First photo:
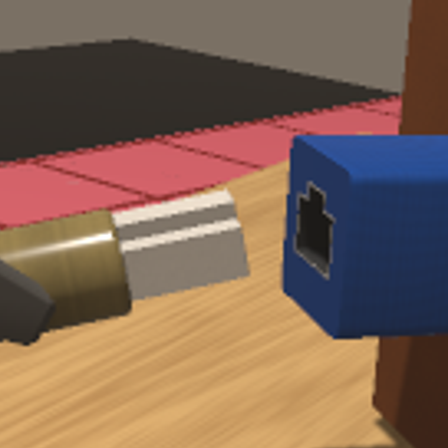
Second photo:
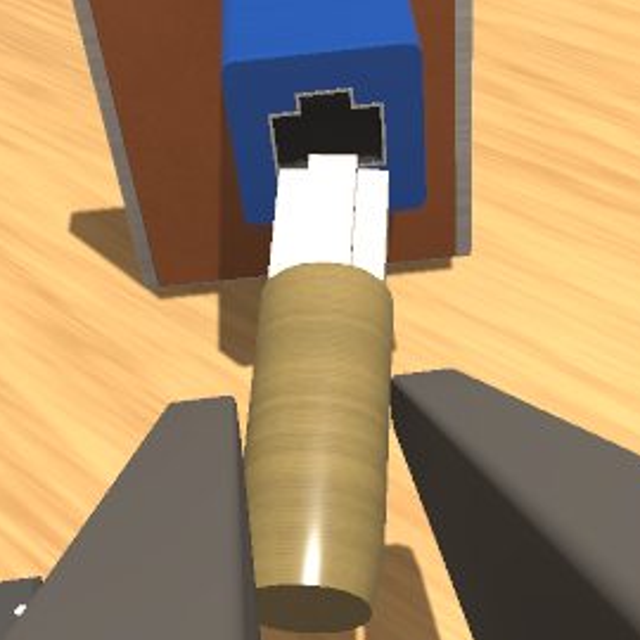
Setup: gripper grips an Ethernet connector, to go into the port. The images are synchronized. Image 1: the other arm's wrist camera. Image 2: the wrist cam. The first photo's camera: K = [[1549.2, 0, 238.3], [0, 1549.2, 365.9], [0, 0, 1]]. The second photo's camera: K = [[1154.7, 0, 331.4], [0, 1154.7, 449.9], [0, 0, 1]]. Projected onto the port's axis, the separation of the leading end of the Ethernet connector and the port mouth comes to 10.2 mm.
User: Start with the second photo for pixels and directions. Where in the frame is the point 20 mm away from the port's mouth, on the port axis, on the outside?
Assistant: [340, 244]

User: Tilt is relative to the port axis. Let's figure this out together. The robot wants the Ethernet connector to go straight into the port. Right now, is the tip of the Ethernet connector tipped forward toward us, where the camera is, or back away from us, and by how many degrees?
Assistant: Forward toward us, 13 degrees.

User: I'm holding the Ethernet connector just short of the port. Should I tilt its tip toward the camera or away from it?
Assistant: Away from the camera.

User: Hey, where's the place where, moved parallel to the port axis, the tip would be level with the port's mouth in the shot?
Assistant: [329, 139]

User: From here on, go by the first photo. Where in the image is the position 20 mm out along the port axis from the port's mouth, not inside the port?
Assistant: [162, 238]

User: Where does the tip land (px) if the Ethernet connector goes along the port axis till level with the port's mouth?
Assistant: [314, 234]

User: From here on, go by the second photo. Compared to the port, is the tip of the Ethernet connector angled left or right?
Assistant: Right.

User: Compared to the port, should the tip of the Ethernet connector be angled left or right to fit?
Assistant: Left.

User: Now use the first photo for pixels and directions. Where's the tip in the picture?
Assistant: [238, 236]

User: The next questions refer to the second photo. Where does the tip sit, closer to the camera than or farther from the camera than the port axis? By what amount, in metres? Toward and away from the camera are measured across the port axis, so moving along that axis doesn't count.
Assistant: 0.000 m

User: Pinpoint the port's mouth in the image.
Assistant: [328, 139]

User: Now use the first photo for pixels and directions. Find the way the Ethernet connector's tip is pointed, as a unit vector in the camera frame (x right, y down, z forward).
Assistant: [0.97, -0.21, 0.09]

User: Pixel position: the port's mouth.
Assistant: [313, 235]

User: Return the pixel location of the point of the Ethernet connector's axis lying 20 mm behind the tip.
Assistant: [82, 269]

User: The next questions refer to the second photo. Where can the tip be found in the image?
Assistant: [335, 189]

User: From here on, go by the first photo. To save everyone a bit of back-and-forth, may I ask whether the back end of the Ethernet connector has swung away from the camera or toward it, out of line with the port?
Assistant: Away
